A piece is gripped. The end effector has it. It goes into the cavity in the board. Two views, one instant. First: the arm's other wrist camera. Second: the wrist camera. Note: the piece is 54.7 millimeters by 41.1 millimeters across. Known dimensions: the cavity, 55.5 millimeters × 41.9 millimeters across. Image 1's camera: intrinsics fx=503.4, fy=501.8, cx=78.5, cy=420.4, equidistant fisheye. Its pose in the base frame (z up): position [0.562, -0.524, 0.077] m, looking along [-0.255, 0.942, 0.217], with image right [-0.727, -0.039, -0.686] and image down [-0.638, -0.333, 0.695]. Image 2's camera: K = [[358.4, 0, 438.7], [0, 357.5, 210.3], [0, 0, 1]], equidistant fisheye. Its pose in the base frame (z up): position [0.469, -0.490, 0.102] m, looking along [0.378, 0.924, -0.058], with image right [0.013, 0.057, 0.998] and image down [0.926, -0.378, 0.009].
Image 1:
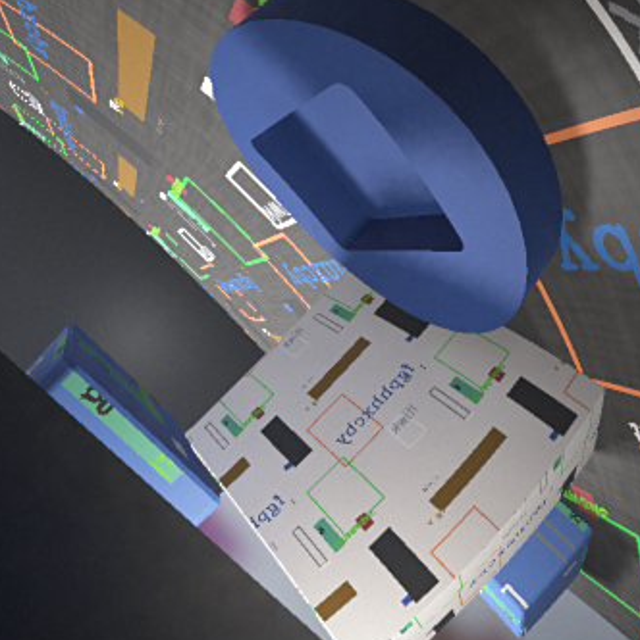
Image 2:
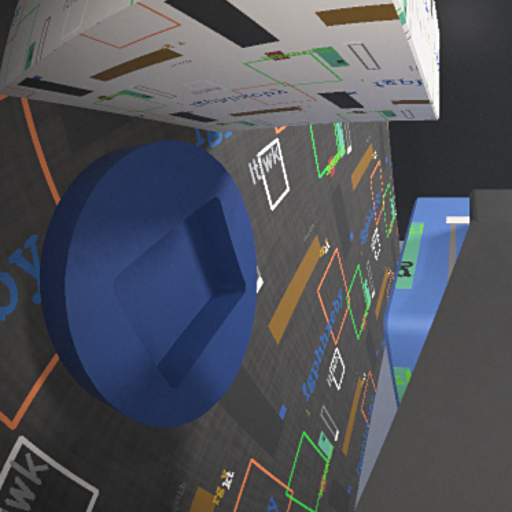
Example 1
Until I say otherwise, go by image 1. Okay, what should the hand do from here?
It's lined up and straight, so push it straight in.
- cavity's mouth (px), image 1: (344, 183)
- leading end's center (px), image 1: (136, 396)
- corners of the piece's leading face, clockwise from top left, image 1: (74, 323), (175, 418), (222, 501), (69, 358)
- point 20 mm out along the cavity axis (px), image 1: (293, 237)
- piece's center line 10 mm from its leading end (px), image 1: (105, 426)
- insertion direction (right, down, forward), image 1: [0.69, -0.69, -0.22]
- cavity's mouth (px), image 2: (192, 287)
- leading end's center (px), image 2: (408, 308)
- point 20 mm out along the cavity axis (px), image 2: (239, 294)
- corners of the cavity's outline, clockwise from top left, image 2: (109, 282), (218, 194), (247, 289), (175, 392)
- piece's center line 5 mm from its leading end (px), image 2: (427, 309)
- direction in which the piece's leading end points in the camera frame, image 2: [-1.00, 0.00, 0.05]
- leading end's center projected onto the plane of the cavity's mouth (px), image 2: (192, 287)
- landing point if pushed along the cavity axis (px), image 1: (345, 184)
